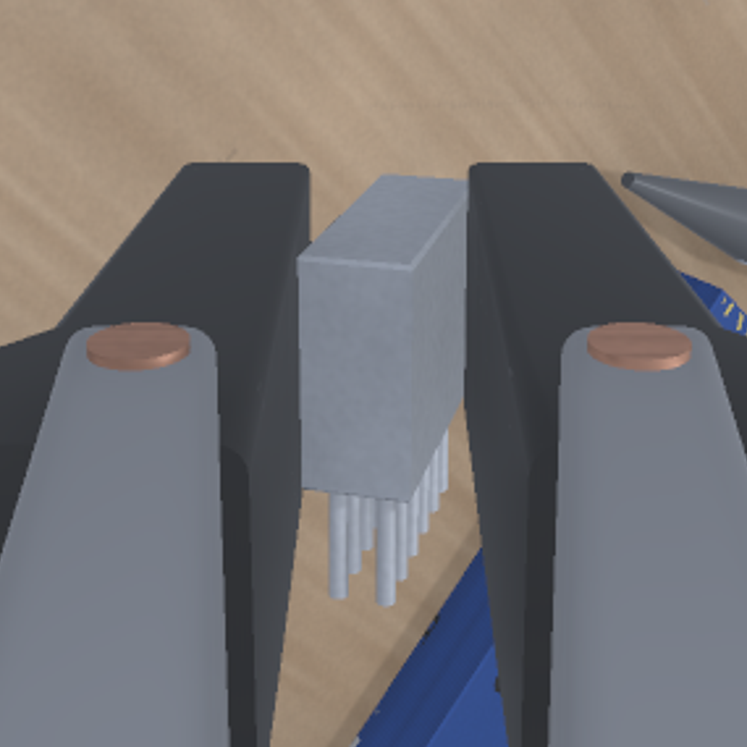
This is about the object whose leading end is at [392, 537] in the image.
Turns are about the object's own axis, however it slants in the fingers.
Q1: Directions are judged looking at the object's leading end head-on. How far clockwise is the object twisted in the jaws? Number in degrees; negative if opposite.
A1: -14
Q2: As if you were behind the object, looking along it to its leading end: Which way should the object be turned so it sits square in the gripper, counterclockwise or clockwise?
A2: counterclockwise
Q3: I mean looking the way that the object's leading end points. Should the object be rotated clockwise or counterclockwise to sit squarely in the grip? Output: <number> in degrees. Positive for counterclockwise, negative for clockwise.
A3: +14
